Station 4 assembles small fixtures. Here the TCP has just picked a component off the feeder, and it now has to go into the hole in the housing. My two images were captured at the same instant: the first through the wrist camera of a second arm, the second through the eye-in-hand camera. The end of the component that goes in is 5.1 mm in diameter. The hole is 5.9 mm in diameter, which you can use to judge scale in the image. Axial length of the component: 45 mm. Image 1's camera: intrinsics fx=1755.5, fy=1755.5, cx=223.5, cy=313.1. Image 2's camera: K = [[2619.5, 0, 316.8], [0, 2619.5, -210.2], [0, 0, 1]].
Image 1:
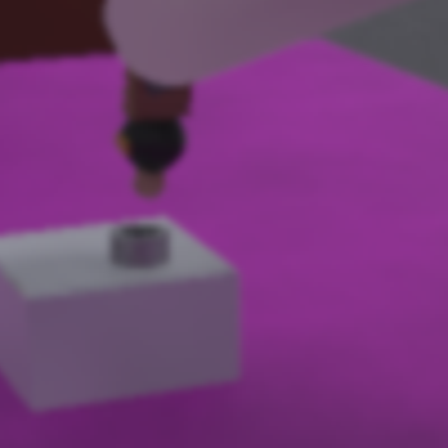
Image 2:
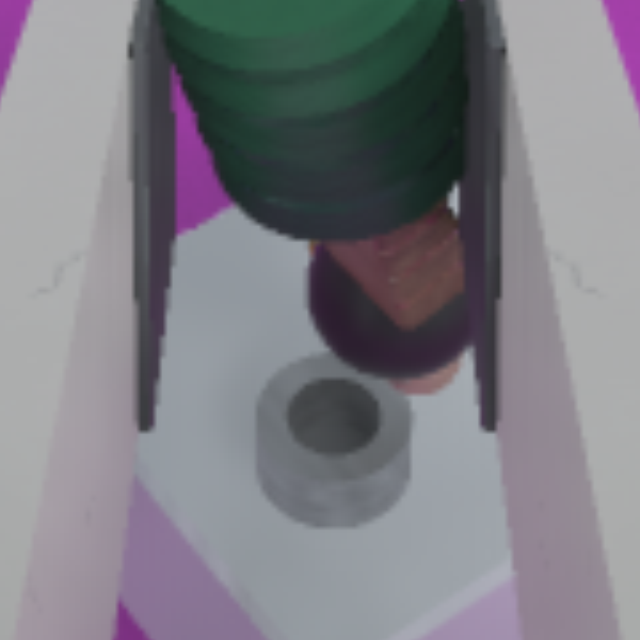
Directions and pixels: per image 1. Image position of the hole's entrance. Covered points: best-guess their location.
[139, 231]
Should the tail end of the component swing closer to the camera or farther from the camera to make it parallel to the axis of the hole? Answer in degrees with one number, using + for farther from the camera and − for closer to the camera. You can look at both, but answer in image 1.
+13
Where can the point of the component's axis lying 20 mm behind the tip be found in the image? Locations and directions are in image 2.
[368, 192]
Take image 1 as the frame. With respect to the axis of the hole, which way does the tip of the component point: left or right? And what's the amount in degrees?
6 degrees left
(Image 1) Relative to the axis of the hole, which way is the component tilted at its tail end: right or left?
Right
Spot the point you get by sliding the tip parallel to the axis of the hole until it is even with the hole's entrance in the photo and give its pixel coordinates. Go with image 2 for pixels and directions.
[421, 414]
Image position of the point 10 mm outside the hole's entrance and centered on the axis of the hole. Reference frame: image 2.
[334, 311]
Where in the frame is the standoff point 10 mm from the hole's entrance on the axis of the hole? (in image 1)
[138, 169]
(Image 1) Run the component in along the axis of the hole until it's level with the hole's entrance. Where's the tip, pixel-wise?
[149, 222]
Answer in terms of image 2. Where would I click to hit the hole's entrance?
[333, 416]
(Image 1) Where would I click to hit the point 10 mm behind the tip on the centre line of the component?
[153, 136]
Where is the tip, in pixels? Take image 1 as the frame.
[148, 192]
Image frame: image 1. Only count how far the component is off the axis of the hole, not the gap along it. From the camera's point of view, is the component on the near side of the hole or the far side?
The far side.
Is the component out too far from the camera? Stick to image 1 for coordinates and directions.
Yes
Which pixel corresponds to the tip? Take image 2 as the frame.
[423, 364]
